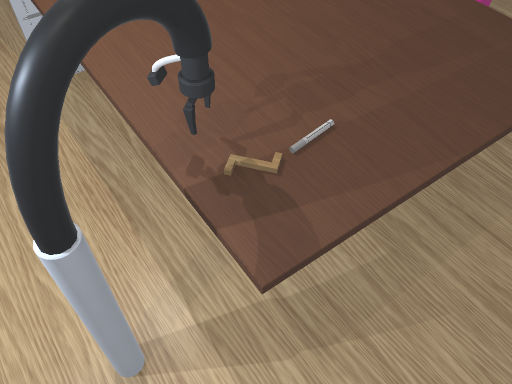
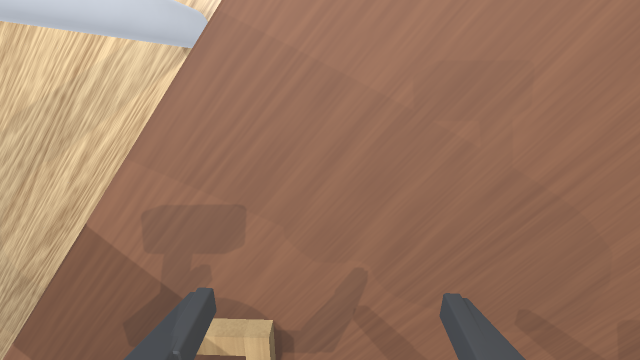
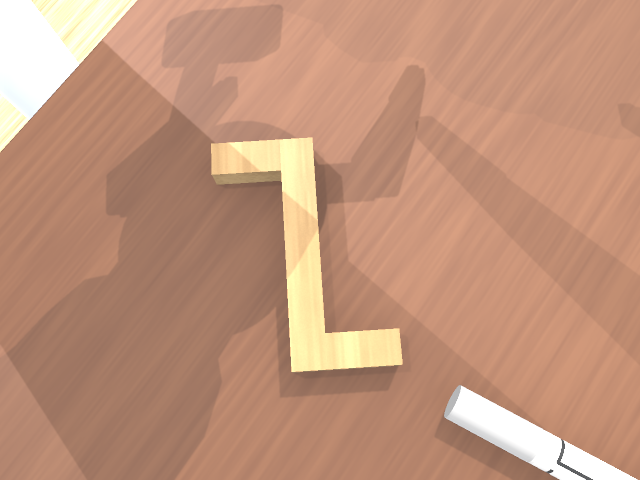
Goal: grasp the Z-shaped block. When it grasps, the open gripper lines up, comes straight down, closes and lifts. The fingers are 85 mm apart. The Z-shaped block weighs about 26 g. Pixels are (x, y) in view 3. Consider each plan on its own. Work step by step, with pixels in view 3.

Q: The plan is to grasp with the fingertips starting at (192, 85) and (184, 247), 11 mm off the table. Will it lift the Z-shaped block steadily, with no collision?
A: Way in: clear.
Between the pads: nothing. They close 7 mm to the side of it.
Answer: No.

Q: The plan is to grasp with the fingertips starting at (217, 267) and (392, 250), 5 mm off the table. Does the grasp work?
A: Way in: clear.
The fingers overlap it by 9 mm from their tips.
Width at the pads: 15 mm
Once gripped, the pads press on it head-on.
Weight: about 26 g
Center of mass: (302, 252), 3 mm horizontally from the middle of where it's gripped
The pads can hold that.
Answer: Yes.
